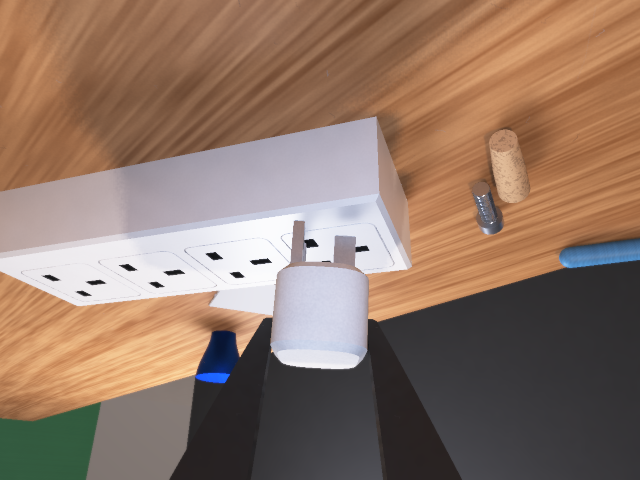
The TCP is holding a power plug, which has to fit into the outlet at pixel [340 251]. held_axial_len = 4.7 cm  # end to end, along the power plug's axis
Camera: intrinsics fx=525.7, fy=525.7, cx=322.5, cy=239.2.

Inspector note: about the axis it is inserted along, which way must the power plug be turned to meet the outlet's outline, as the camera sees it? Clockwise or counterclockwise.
counterclockwise
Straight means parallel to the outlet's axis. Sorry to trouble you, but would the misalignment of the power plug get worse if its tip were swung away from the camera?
No
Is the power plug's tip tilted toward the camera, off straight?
Yes.
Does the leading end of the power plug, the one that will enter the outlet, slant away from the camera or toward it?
toward
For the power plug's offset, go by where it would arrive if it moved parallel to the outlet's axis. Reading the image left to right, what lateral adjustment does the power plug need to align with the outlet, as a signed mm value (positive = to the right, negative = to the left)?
+5.9 mm
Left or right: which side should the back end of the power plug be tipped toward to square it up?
Right
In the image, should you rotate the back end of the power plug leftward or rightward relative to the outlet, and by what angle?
Rightward, 2.4°
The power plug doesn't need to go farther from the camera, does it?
Yes, it does.
